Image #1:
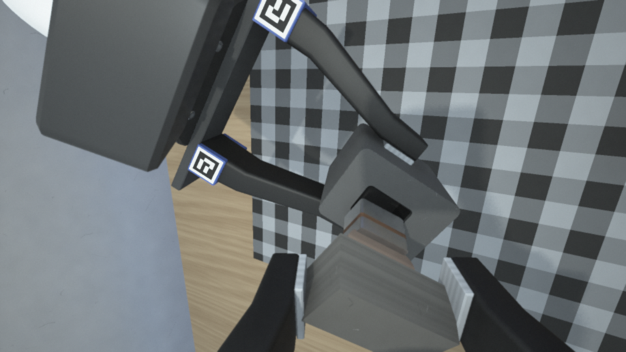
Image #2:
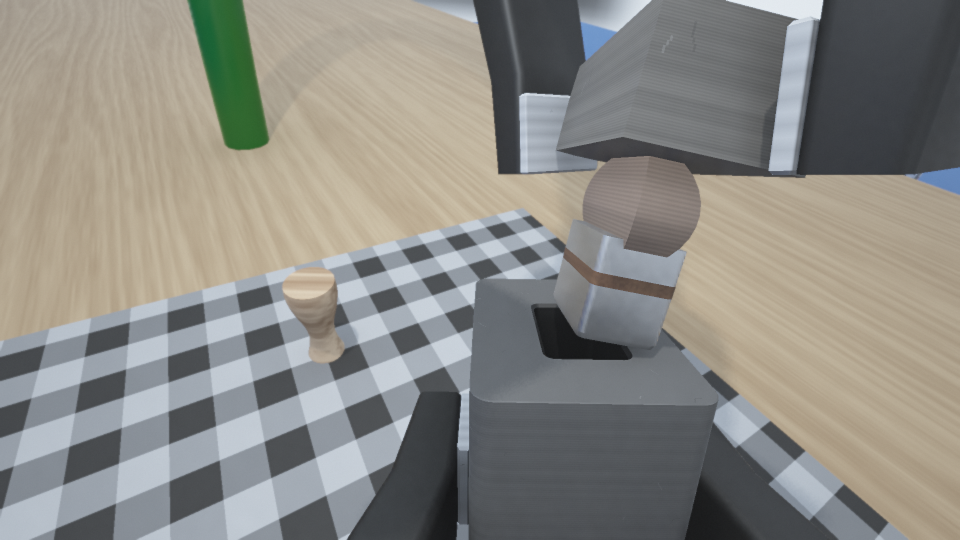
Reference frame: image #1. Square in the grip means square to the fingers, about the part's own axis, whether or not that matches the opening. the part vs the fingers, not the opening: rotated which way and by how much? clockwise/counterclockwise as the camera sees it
clockwise, 29°
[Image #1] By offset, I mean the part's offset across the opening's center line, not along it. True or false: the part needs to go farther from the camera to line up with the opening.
False
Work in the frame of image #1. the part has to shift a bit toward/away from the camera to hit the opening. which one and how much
toward, 1.6 mm
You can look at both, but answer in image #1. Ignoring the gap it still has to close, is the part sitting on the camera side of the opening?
No
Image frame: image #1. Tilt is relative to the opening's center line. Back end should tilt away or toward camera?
toward
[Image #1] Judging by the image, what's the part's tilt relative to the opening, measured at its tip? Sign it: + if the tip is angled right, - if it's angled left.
4°
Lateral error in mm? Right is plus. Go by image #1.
-3.6 mm
